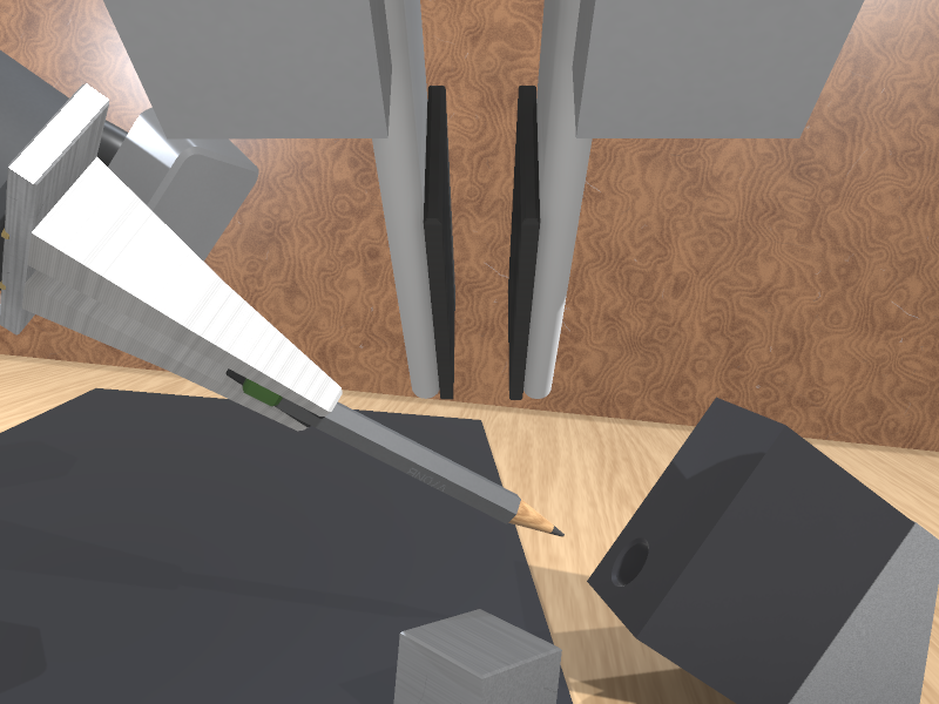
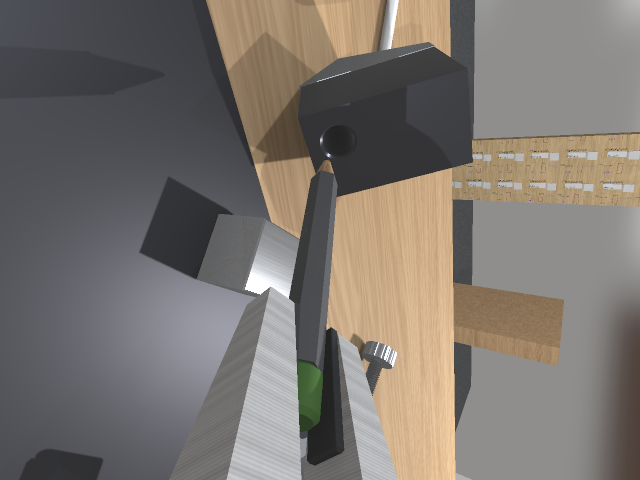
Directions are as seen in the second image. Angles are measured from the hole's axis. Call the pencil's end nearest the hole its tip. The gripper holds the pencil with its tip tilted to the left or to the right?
The tip is tilted to the right.
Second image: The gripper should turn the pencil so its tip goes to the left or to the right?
So the tip goes to the left.
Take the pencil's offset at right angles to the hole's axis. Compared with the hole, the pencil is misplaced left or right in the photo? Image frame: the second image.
Left
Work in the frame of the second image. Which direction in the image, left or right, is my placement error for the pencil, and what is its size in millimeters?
Left, 5 mm
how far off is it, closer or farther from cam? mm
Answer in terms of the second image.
closer, 2 mm
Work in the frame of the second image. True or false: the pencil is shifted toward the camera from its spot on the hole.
True
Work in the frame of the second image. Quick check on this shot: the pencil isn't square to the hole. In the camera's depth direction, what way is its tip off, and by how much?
Toward the camera, 3°
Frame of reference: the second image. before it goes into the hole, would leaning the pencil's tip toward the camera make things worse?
yes
